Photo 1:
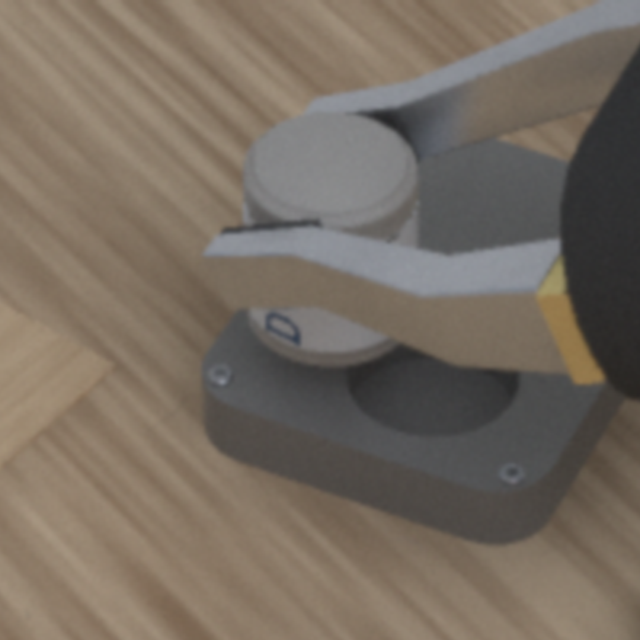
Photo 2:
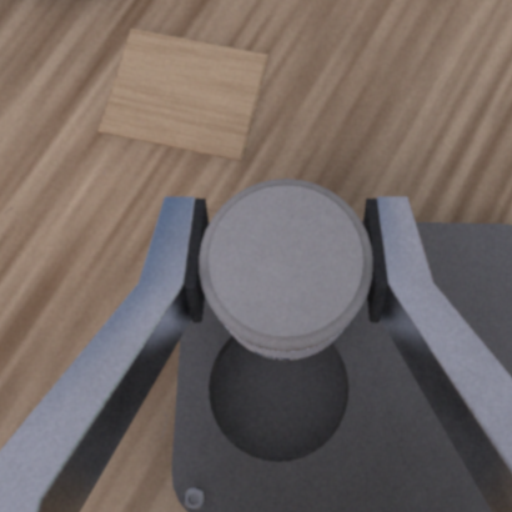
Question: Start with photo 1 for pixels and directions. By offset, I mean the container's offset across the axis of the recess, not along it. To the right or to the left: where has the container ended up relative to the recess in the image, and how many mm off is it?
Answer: To the left, 19 mm
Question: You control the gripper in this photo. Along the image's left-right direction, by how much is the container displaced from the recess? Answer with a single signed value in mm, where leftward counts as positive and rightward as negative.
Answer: +19 mm
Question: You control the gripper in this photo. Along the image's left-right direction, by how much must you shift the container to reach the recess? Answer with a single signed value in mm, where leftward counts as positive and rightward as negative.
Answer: -19 mm
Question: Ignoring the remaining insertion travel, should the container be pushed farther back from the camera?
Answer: No.
